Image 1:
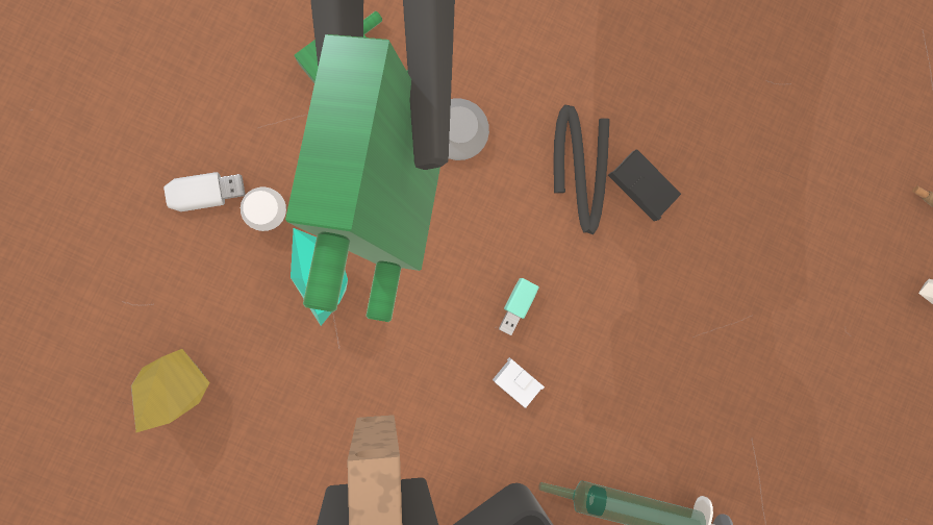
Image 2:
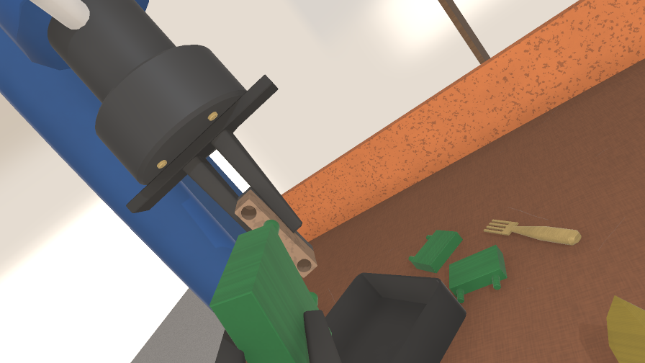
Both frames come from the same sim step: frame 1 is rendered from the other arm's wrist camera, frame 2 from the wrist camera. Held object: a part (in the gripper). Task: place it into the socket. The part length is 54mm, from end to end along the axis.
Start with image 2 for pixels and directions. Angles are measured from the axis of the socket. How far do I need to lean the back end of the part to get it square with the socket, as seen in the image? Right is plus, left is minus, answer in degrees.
10°
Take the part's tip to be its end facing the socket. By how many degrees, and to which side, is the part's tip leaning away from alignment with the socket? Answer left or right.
10 degrees, right
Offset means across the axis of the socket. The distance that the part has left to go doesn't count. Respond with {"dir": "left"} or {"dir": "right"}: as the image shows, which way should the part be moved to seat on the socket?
{"dir": "left"}
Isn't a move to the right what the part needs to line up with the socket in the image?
No
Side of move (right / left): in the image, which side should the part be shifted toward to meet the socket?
Left
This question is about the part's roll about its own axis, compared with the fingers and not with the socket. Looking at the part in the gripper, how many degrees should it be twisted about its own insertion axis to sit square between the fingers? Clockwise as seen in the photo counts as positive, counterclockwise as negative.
23°
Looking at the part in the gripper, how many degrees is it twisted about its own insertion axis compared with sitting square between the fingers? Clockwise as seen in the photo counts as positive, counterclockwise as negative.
-23°
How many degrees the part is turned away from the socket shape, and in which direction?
18° clockwise
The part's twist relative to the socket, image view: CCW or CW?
CW
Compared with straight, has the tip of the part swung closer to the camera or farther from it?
closer
